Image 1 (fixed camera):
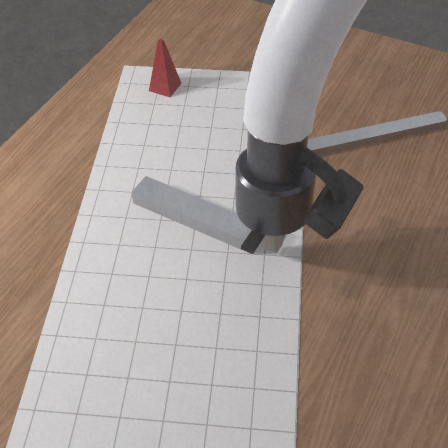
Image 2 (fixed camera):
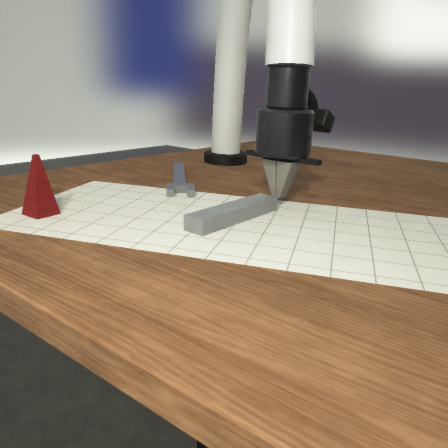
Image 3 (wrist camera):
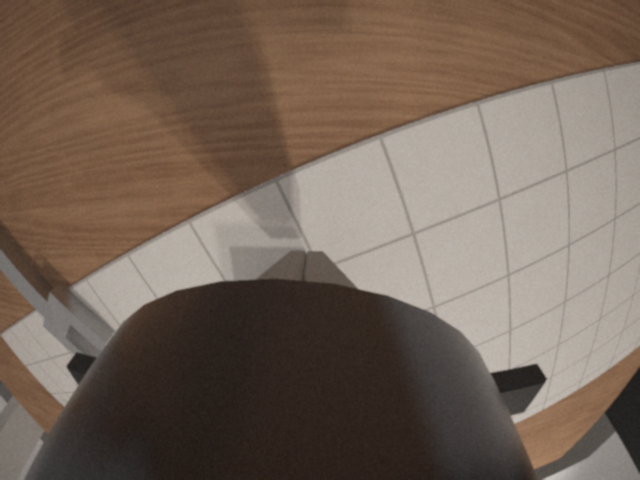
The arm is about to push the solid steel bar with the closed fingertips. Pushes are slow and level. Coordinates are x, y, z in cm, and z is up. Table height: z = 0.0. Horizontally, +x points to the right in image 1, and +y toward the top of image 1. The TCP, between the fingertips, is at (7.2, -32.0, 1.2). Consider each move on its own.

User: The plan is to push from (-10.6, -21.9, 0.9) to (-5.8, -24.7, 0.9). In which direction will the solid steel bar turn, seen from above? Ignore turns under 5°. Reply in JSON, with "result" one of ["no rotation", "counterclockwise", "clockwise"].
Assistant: {"result": "no rotation"}

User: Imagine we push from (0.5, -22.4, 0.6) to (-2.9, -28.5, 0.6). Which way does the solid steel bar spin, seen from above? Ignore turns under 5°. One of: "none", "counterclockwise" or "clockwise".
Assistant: counterclockwise

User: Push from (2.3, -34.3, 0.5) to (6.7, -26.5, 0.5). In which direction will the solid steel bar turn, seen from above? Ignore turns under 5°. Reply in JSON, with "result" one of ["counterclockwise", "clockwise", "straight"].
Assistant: {"result": "counterclockwise"}
